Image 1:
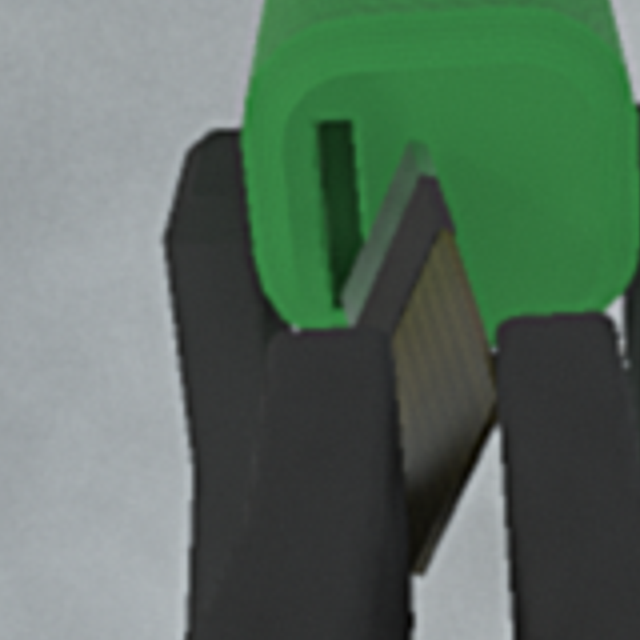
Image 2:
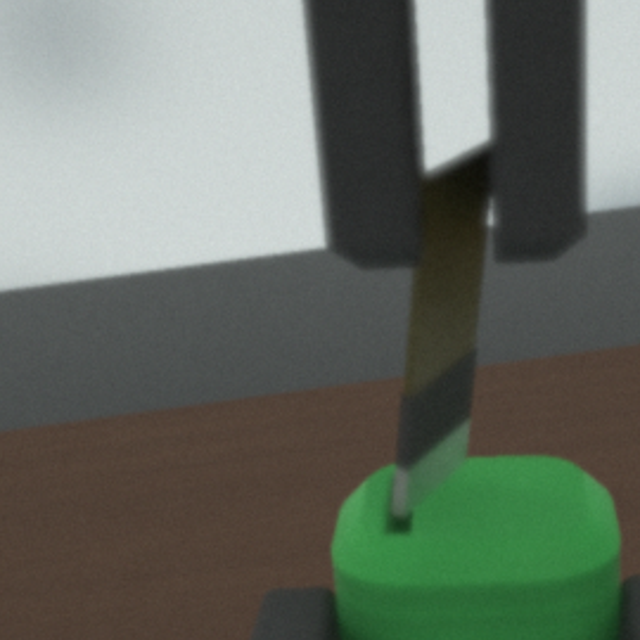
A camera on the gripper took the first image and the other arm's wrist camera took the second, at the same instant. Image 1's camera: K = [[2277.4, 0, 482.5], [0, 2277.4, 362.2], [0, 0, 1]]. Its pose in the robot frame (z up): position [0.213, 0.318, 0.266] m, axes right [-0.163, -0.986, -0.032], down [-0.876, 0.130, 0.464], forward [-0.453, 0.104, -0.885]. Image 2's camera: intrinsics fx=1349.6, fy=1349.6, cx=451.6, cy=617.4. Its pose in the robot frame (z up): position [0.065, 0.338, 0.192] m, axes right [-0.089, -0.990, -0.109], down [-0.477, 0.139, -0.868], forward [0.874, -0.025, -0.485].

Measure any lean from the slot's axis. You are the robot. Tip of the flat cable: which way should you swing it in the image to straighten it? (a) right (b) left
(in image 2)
a
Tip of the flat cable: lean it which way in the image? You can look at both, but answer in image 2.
Right
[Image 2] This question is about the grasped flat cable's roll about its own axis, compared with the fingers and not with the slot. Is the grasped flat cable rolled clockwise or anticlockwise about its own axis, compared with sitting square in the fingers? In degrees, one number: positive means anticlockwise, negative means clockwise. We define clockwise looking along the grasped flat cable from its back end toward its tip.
-26
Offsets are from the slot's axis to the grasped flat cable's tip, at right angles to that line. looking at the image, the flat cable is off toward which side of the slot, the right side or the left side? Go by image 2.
the right side
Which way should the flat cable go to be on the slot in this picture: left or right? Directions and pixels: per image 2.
left
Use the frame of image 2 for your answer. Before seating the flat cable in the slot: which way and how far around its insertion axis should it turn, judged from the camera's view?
counterclockwise 25°
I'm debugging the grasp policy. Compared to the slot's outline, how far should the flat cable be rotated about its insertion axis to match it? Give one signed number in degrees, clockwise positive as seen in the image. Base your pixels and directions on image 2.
-25°
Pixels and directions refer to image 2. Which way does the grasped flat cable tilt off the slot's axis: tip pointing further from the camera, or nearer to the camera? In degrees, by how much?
7° further
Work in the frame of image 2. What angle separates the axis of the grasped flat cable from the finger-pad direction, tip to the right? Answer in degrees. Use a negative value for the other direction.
-8
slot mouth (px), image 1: (342, 218)
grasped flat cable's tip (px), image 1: (383, 221)
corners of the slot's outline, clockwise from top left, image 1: (314, 123), (352, 120), (369, 310), (332, 312)
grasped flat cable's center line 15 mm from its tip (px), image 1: (424, 365)
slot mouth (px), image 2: (400, 501)
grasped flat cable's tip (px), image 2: (430, 486)
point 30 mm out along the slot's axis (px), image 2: (370, 100)
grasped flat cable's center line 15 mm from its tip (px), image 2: (446, 307)
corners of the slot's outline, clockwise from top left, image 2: (391, 473), (417, 472), (411, 532), (382, 533)
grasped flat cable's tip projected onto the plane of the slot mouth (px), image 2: (430, 499)
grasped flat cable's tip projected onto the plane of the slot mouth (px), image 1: (383, 213)
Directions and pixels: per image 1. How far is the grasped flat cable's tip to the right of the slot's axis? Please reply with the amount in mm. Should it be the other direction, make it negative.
2.3
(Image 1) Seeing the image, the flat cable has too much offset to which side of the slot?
The right
